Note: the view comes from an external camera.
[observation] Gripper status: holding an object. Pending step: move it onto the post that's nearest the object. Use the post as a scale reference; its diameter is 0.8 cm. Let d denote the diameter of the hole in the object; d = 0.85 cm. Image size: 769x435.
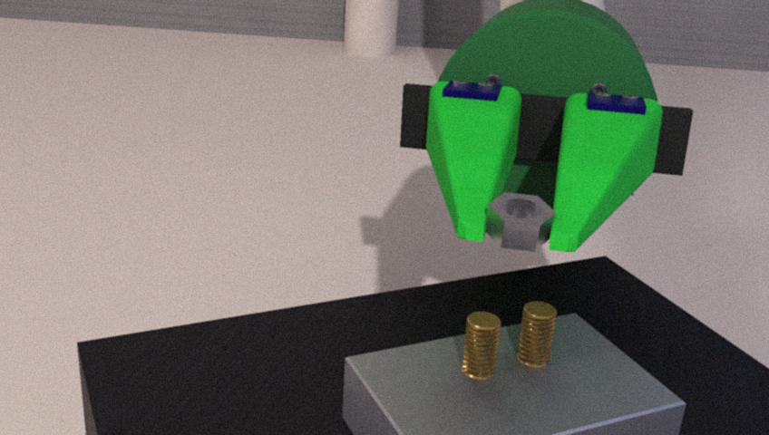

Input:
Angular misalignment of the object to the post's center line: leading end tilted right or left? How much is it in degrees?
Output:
Left, 2.1°

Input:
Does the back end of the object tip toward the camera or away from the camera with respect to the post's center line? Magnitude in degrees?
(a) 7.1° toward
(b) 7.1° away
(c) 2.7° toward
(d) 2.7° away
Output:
a

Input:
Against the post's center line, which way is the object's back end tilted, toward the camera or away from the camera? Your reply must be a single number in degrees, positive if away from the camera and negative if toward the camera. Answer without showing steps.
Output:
-7.1

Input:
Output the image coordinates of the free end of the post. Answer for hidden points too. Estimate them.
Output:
(484, 319)

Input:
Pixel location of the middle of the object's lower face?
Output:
(517, 234)

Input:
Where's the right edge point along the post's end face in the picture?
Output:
(500, 321)

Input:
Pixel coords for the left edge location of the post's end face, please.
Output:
(467, 317)

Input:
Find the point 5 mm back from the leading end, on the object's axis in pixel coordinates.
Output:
(520, 215)

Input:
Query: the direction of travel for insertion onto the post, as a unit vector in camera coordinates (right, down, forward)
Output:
[-0.06, 0.91, 0.40]

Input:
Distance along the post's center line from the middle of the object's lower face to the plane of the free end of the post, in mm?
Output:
22.0 mm

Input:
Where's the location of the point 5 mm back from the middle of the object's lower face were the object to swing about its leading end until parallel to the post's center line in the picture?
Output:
(519, 214)

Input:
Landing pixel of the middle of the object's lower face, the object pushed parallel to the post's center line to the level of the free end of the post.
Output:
(505, 321)
